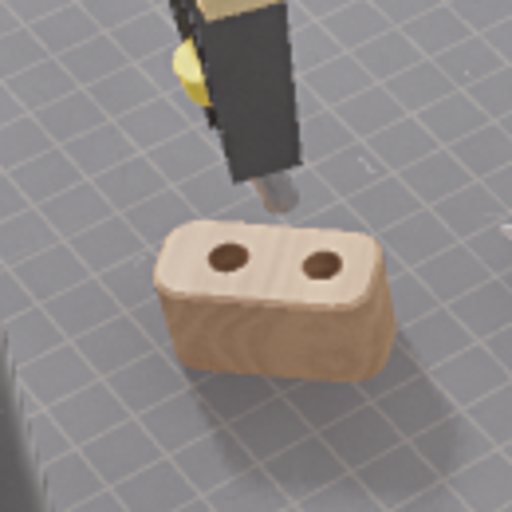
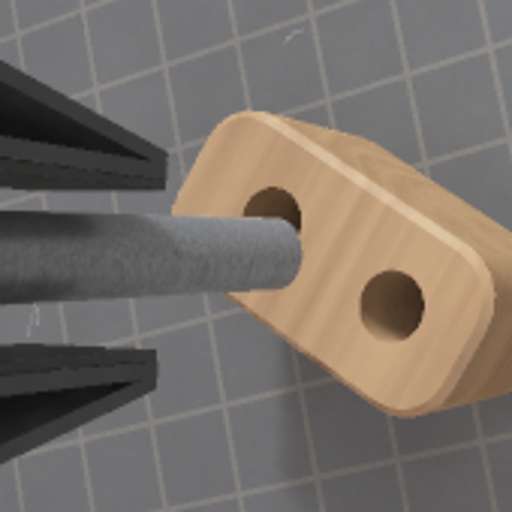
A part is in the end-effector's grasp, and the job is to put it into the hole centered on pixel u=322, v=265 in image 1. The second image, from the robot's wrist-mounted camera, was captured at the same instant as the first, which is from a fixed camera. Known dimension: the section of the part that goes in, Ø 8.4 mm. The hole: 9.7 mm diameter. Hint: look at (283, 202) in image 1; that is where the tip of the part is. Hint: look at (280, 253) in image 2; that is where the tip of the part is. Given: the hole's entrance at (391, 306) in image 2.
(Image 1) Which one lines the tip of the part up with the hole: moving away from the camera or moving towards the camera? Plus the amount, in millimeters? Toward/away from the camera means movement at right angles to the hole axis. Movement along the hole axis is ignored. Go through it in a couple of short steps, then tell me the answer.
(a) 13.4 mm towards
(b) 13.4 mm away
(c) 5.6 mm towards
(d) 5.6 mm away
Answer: Image 1: tip at (283, 202), hole at (322, 265)
Image 2: tip at (280, 253), hole at (391, 306)
Let g be the gap along the axis, d the offset away from image 1's camera, and s the offset to the right in image 1
s ≈ -5.5 mm
In image 1 it looks 15.6 mm out along the axis: 0.71 g + 0.71 d = 15.6
In image 2 it looks -6.6 mm across the axis (down is positive): -0.98 d + 0.2 s = -6.6
Solving: g = 16.4 mm, d = 5.6 mm
Answer: c
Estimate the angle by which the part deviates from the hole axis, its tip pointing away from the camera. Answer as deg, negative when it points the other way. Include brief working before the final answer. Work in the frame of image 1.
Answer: Tip at (283, 202)
10 mm back along its center line: (268, 174)
If it were straight, that would be at (275, 170)
The difference has a component of 2.3 px towards the camera
At about 3.1 px/mm, that's 2.3 / 3.1 = 0.7 mm
Its back end leans asin(0.7 / 10) = 4° that way, so its tip points away from the camera
Answer: 4
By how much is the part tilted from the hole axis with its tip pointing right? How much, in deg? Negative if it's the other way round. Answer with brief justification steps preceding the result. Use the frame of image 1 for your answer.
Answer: Tip at (283, 202)
10 mm back along its center line: (268, 174)
If it were straight, that would be at (275, 170)
The difference has a component of 7.6 px left
At about 4.54 px/mm, that's 7.6 / 4.54 = 1.7 mm
Its back end leans asin(1.7 / 10) = 10° that way, so its tip points right
Answer: 10
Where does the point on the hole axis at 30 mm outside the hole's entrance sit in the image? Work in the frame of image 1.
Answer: (301, 171)
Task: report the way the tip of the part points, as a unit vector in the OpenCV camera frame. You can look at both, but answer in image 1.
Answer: [0.12, 0.50, 0.86]
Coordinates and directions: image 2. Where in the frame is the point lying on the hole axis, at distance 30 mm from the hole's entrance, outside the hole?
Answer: (230, 311)
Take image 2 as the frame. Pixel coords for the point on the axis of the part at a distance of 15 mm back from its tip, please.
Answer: (163, 255)
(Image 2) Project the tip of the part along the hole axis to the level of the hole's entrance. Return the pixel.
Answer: (362, 258)
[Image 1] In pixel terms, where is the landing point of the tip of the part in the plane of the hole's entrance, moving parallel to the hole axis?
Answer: (294, 253)
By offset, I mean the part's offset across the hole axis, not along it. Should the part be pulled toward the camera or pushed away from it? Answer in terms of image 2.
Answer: pulled
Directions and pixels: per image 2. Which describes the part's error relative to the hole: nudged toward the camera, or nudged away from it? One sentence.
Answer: It's nudged away from the camera.
